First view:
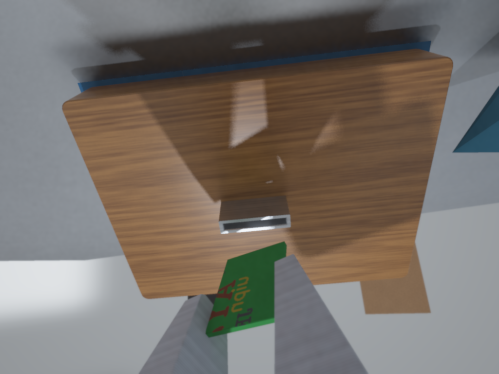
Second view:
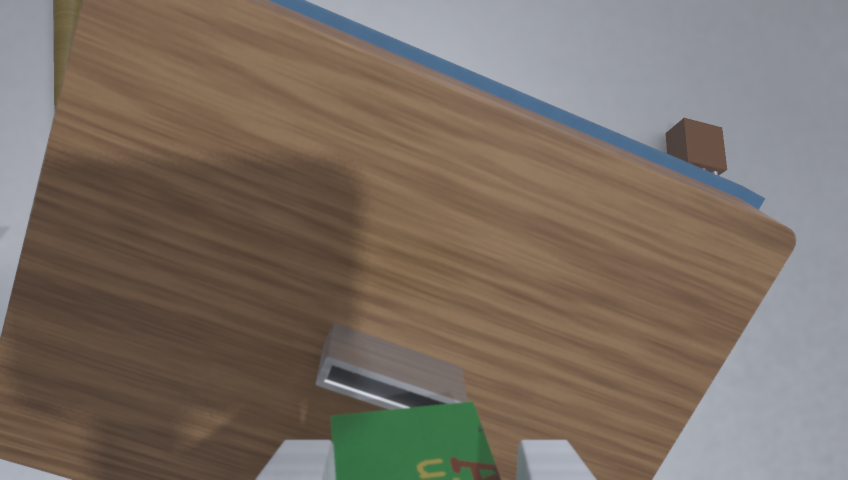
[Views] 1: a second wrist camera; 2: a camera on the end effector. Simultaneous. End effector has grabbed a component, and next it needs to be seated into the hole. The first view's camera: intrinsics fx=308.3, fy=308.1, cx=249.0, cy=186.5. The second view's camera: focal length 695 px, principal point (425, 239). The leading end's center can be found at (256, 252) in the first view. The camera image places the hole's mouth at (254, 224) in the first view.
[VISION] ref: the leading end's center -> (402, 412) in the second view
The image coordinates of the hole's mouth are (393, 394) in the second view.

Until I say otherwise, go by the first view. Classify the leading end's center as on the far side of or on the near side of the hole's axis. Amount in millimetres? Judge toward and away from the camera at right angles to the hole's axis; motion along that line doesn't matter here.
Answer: 4.1 mm to the far side

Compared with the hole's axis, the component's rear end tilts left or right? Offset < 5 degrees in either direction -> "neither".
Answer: Left

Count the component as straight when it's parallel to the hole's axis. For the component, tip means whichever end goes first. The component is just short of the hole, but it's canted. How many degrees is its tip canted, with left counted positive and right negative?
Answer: -9°

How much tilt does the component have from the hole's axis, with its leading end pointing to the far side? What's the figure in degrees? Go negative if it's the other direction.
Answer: 2

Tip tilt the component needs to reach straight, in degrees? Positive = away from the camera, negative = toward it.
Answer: -2°

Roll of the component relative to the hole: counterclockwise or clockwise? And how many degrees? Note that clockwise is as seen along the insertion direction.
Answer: 23 degrees counterclockwise

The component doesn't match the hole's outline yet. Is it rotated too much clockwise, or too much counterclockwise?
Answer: It's rotated too much counterclockwise.
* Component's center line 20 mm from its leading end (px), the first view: (248, 294)
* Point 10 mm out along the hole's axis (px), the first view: (255, 241)
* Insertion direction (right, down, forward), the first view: [-0.01, -0.51, 0.86]
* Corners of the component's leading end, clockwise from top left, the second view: (330, 414), (473, 400), (472, 410), (331, 424)
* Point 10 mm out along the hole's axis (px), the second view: (392, 426)
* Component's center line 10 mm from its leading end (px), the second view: (411, 454)
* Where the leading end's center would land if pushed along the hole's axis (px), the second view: (402, 376)
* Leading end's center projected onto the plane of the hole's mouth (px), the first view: (255, 232)

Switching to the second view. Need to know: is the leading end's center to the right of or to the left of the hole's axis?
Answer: Right
